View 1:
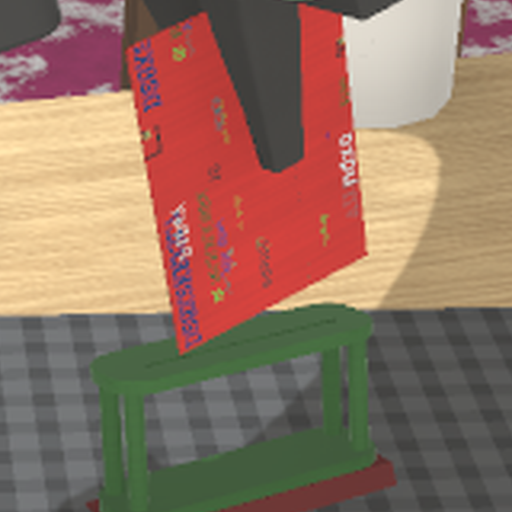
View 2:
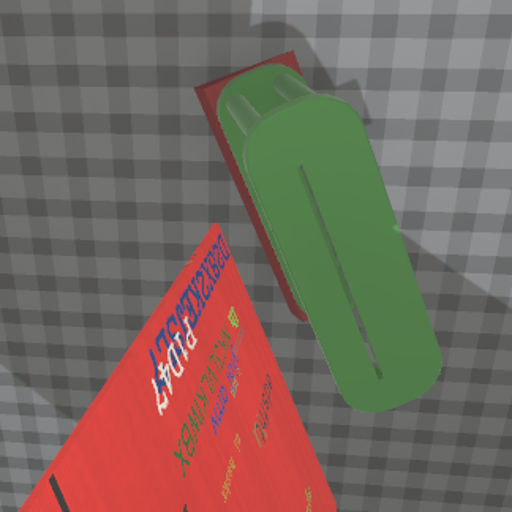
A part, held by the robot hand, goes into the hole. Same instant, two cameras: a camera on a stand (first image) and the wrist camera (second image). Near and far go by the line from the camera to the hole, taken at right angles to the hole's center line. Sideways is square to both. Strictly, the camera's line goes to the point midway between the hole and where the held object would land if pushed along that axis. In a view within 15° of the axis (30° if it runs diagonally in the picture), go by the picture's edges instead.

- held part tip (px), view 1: (275, 303)
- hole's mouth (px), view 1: (242, 342)
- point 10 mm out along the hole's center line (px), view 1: (241, 304)
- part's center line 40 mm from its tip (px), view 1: (256, 169)
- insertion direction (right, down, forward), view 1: [0.03, 0.95, 0.32]
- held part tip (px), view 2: (275, 364)
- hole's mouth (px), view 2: (343, 280)
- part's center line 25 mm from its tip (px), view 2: (255, 473)
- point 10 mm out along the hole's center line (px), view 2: (363, 309)
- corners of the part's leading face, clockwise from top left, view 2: (216, 231), (221, 229), (333, 495), (328, 496)
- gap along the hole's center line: 16 mm
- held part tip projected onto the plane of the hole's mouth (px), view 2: (256, 310)
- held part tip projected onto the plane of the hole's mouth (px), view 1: (277, 365)

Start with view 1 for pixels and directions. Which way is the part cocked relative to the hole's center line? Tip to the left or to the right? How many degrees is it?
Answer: right, 5 degrees

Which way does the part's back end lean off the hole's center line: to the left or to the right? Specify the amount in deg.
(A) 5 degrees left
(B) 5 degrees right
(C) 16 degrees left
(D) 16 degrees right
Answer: A

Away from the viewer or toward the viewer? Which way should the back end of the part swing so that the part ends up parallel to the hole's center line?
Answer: away

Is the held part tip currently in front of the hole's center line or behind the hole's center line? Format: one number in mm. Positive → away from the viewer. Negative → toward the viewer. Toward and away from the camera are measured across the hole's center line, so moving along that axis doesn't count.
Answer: -17

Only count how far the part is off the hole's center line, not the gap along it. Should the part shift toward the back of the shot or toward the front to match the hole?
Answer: Toward the back

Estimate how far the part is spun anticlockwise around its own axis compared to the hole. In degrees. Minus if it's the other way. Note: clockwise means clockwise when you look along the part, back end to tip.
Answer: 1

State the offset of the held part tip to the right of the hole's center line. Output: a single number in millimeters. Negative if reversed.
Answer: 8

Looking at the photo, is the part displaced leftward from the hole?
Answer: No

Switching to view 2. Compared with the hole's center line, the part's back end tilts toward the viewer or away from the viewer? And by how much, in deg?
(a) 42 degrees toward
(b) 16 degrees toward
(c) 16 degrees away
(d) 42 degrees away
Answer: b

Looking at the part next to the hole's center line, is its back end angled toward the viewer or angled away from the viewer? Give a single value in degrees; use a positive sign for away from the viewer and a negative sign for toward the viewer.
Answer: -16

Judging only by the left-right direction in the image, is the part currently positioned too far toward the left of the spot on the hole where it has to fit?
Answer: Yes

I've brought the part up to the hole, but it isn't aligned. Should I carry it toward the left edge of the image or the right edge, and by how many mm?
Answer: The right edge, 19 mm
